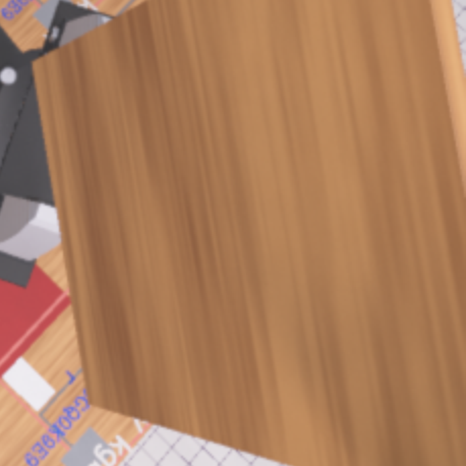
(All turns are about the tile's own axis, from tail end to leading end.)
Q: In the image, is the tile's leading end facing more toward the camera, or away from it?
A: away

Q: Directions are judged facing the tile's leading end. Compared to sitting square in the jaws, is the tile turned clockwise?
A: yes
